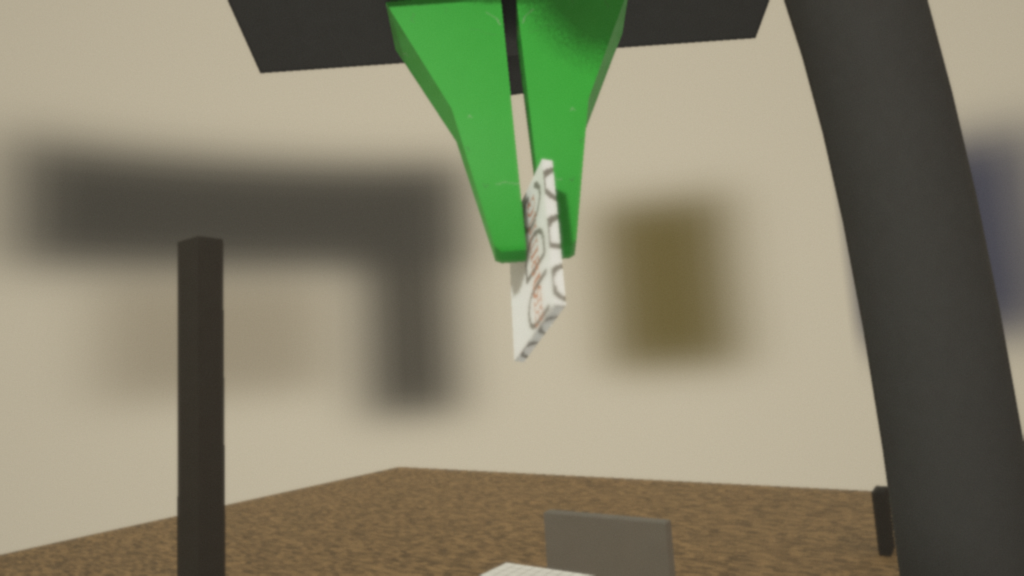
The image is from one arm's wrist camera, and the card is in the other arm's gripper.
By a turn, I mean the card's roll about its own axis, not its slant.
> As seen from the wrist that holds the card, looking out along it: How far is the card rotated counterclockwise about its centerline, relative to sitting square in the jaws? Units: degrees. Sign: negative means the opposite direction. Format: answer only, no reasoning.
17

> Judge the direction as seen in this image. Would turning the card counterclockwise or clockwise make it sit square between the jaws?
Counterclockwise

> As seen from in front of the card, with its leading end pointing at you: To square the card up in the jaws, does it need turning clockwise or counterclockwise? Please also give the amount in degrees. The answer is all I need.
Counterclockwise, 17°
